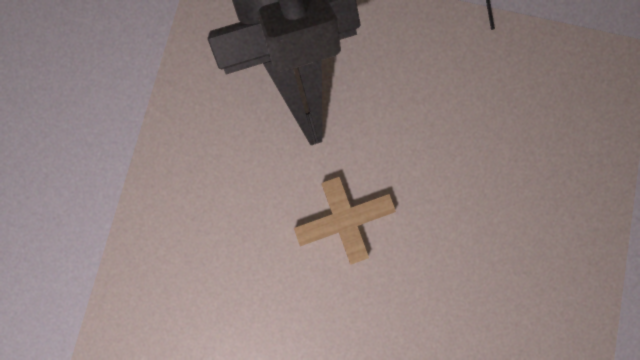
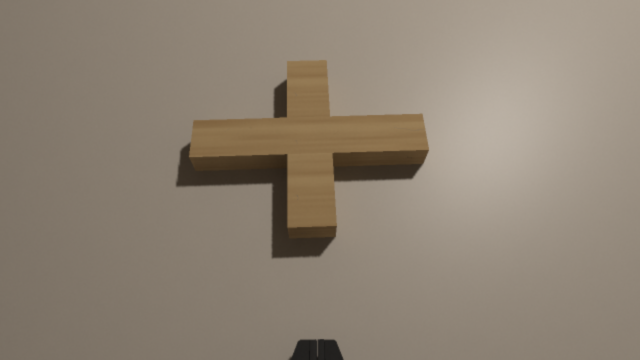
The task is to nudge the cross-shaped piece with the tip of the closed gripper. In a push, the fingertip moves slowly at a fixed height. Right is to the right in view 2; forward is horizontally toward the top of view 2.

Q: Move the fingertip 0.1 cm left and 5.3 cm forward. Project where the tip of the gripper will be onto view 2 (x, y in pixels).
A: (313, 200)

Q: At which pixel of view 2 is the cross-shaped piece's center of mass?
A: (309, 142)

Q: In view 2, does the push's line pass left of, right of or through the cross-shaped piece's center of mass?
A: Through it

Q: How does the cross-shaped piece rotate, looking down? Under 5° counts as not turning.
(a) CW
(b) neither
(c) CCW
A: b

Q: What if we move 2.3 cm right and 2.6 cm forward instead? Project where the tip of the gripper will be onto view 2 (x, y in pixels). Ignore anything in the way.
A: (381, 269)
